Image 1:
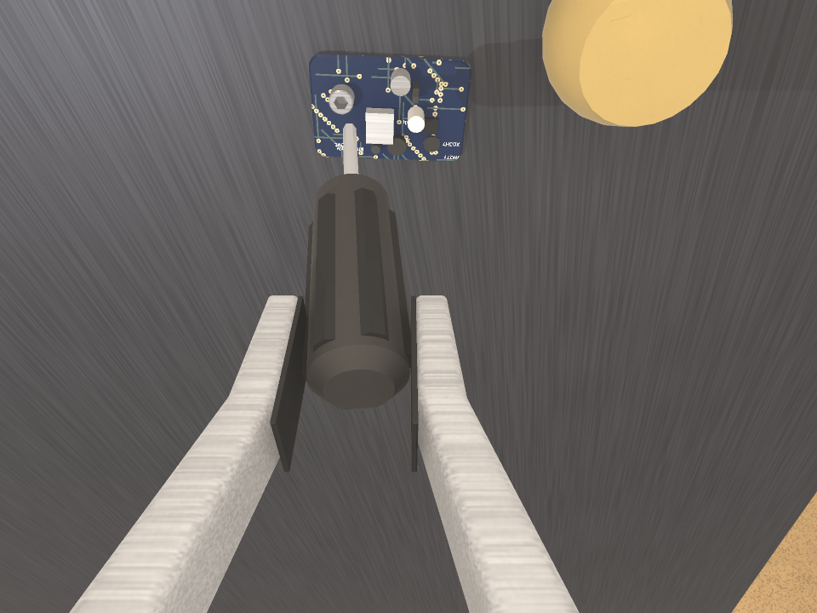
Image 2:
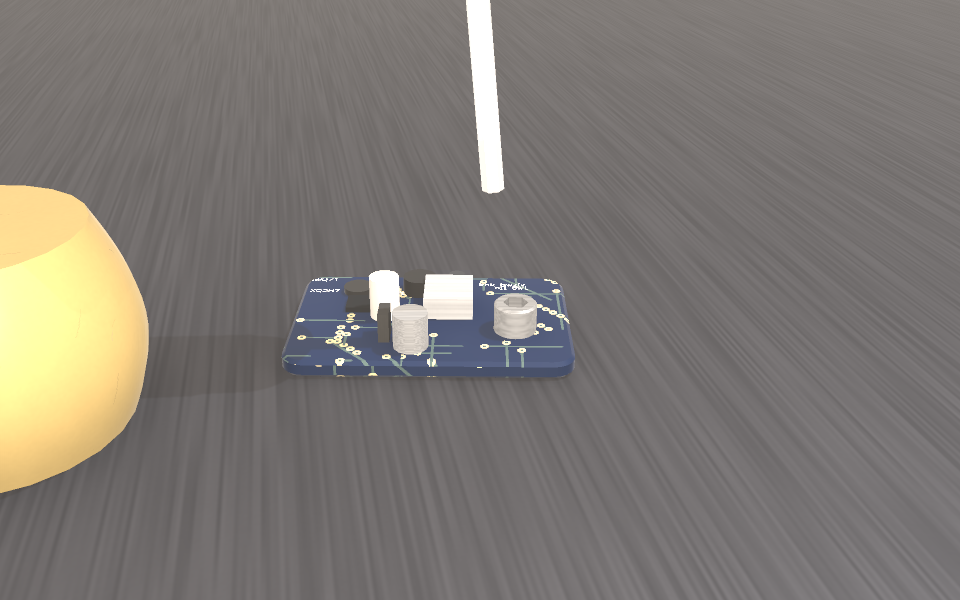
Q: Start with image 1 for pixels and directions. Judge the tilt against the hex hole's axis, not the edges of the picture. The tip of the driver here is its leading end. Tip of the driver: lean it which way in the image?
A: Right
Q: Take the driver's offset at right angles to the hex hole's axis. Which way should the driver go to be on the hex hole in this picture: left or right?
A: left
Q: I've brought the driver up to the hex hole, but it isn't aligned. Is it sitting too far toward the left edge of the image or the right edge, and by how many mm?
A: The right edge, 4 mm
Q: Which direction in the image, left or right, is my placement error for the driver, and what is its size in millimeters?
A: Right, 4 mm
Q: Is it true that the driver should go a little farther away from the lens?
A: Yes
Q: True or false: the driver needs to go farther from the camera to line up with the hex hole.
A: True
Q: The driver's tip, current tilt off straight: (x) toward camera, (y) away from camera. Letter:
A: x
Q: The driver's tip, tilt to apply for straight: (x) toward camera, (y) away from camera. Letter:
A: y
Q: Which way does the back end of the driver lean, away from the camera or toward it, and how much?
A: Away from the camera, 3 degrees.
